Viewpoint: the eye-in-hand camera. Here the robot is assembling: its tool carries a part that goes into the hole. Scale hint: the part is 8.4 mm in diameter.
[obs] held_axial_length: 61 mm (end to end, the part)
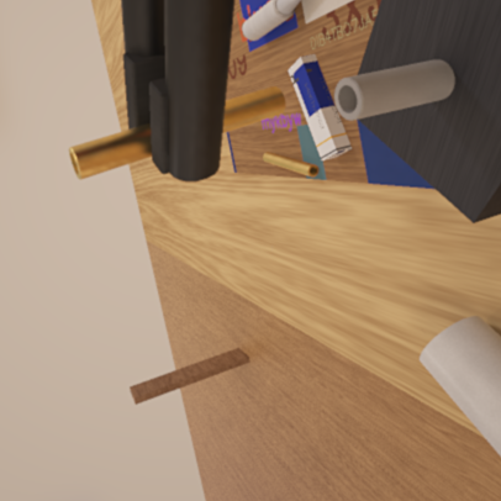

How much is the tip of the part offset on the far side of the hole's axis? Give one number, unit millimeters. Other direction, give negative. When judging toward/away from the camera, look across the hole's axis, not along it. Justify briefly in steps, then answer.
Tip at (276, 100), hole at (347, 99)
Gap along the axis ≈ 24.9 mm
Pushed straight in, it lands at (348, 85)
Its miss has a component of 3.6 px nearer to the camera
Scale that way ≈ 2.15 px/mm
Offset = 3.6 / 2.15 = 1.7 mm
Answer: -1.7
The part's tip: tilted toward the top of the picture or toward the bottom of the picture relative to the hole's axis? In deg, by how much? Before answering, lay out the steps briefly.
Tip at (276, 100)
50 mm back along its center line: (115, 151)
If it were straight, that would be at (107, 135)
The difference has a component of 16.9 px toward the bottom of the picture
At about 3.92 px/mm, that's 16.9 / 3.92 = 4.3 mm
Its rear end leans asin(4.3 / 50) = 5° that way, so its tip points toward the top of the picture
Answer: 5° up
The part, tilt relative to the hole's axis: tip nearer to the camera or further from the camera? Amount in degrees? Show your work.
If it were straight, the part would be seen about 61° from end-on
It's seen about 55° from end-on
Its rear end leans 61 - 55 = 6° nearer to the camera, so its tip points further from the camera
Answer: 6° further
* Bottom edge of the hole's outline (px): (349, 113)
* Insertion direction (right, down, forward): [0.94, -0.22, 0.26]
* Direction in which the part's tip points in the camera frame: [0.89, -0.30, 0.35]
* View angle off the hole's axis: 53°
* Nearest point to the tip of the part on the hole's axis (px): (276, 114)
